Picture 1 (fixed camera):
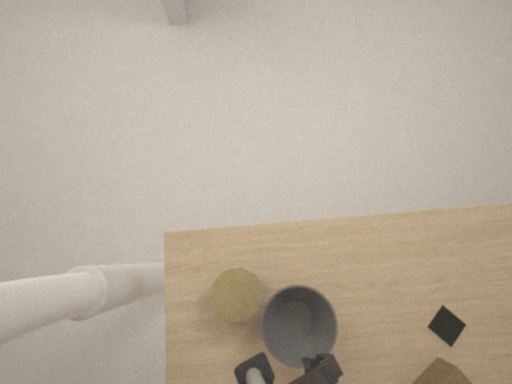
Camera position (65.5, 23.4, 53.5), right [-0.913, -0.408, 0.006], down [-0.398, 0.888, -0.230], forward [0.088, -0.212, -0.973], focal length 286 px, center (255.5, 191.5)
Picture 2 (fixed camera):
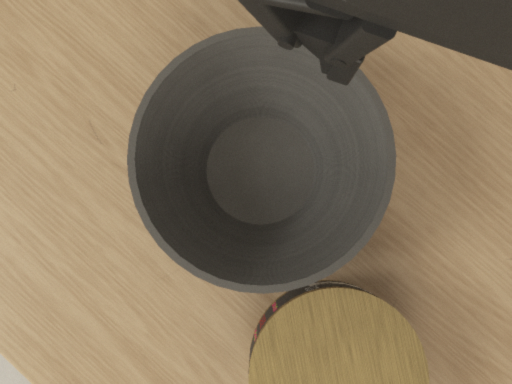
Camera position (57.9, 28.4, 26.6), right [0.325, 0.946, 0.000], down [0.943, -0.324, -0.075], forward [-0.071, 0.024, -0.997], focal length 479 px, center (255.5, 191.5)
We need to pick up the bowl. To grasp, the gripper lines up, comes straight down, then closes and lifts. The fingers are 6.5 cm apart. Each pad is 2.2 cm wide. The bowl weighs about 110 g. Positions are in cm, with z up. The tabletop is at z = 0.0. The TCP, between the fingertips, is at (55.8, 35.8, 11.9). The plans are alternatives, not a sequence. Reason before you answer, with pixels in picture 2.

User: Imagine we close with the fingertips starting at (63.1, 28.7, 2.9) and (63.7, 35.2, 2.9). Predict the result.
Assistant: Open fingertips: (297, 327) and (426, 295)
Their height above the table: 2.9 cm
Way in: a finger hits the can at (291, 358).
Answer: A finger hits the can on the way in.

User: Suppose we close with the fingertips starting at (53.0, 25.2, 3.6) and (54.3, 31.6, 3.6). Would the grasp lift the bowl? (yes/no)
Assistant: Open fingertips: (162, 153) and (294, 136)
Their height above the table: 3.6 cm
Way in: a finger hits the bowl at (137, 123).
Answer: no
